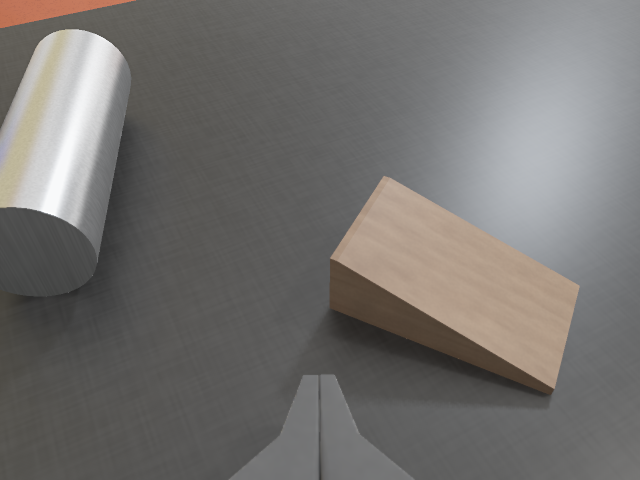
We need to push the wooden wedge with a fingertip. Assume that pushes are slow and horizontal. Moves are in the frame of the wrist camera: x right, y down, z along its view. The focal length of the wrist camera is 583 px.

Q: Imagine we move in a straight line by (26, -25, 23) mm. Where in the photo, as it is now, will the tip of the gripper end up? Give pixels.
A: (416, 289)

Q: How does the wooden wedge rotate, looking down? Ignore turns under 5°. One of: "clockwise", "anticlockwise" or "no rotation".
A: no rotation
